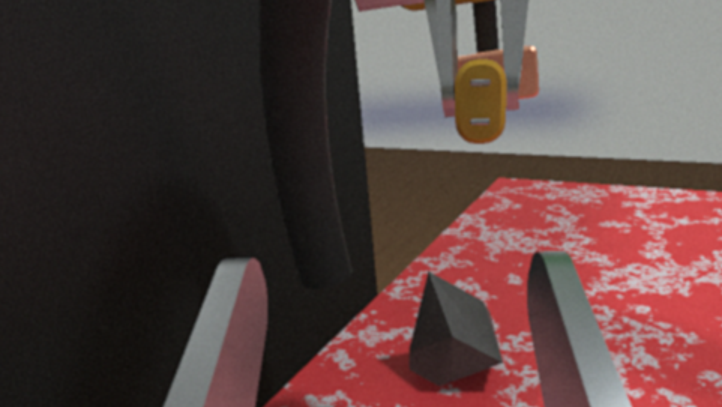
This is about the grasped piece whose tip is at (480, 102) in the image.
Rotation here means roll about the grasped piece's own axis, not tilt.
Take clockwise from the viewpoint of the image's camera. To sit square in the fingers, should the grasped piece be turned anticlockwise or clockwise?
anticlockwise
